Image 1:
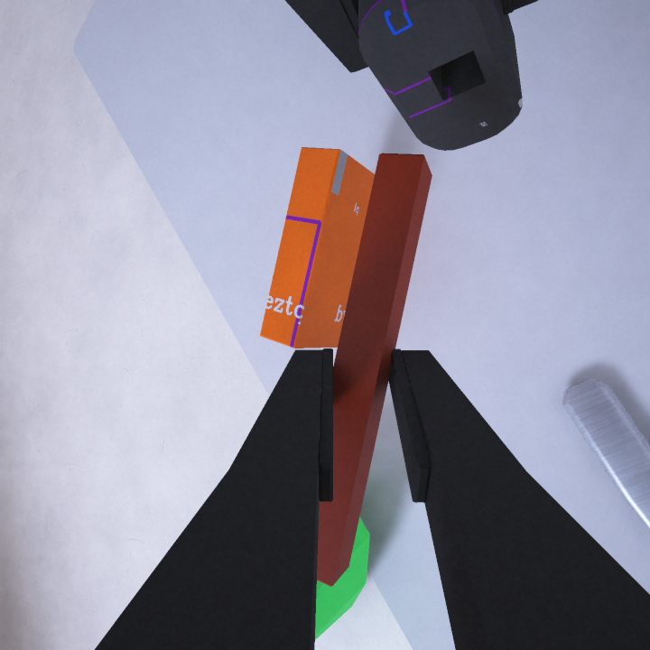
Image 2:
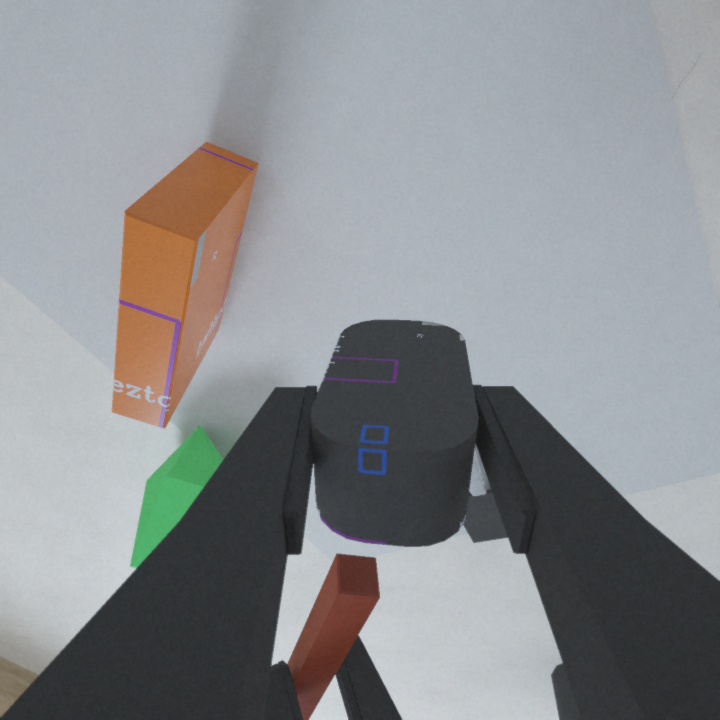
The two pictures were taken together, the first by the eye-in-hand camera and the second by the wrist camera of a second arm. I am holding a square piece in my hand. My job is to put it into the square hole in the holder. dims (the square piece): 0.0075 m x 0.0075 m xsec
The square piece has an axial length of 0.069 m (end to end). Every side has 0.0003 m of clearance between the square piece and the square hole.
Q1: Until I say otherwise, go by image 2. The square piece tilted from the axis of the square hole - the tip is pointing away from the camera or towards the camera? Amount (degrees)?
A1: 7° towards
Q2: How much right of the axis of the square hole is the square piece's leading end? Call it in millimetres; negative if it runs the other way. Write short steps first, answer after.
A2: Tip at (358, 573), square hole at (408, 467)
Gap along the axis ≈ 19.0 mm
Pushed straight in, it lands at (357, 489)
Its miss has a component of 50.4 px left
Scale that way ≈ 6.15 px/mm
Offset = 50.4 / 6.15 = 8.2 mm
Answer: -8.2
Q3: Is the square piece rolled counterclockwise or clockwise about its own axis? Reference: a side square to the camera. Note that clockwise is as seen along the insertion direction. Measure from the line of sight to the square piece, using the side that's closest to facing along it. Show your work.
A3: Across its tip, its midline runs from (337, 571) to (378, 575)
Square to the camera, that would run from (339, 562) to (377, 585)
So it's rolled about 28° clockwise
Answer: clockwise
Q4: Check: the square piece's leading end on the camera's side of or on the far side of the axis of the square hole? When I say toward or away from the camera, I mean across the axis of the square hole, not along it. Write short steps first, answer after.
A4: Image 2: tip at (358, 573), square hole at (408, 467)
Image 1: tip at (406, 163), square hole at (457, 77)
Let g be the gap along the axis, d the offset away from image 2's camera, and s the offset to the right in image 2
s ≈ -8.2 mm
In image 2 it looks 18.8 mm out along the axis: 0.78 g - 0.63 d - 0.04 s = 18.8
In image 1 it looks 10.9 mm out along the axis: 0.72 g + 0.68 d - 0.13 s = 10.9
Solving: g = 19.1 mm, d = -5.7 mm
Answer: camera's side
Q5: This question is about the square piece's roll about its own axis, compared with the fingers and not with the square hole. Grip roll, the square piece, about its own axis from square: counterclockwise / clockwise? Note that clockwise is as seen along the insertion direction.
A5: counterclockwise
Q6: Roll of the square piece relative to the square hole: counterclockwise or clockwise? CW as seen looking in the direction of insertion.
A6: clockwise
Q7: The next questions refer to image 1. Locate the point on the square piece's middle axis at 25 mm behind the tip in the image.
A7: (375, 307)
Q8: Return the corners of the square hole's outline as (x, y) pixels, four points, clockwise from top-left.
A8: (427, 71), (473, 50), (486, 82), (443, 100)
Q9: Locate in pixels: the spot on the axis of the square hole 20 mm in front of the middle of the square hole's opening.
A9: (465, 172)
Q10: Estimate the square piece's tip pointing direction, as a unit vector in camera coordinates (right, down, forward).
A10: [0.21, -0.98, 0.02]
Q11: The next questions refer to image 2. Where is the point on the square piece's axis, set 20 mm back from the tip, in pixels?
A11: (330, 629)
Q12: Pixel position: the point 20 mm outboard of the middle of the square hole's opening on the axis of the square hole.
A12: (404, 552)
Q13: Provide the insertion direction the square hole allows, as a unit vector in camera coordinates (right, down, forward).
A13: [0.00, -0.89, -0.45]
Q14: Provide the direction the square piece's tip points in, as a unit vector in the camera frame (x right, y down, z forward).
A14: [0.28, -0.79, -0.55]
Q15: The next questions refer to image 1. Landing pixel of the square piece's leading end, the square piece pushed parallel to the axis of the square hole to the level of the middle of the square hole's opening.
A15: (403, 72)
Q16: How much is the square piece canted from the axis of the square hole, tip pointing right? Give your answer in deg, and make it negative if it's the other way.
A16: 15
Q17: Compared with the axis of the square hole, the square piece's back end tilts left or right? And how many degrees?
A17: 15° left
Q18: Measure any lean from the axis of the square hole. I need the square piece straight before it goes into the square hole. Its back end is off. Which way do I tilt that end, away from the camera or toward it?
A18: Toward the camera.
